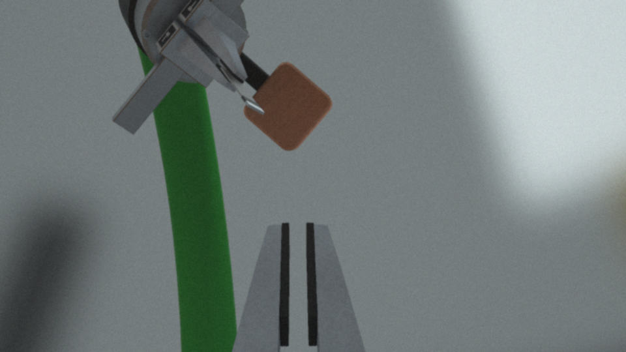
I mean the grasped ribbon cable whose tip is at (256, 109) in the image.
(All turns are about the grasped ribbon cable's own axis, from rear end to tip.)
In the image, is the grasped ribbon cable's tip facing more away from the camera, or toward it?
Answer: Toward
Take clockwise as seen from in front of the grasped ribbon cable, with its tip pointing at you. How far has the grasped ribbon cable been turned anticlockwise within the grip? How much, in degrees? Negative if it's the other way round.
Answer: 8
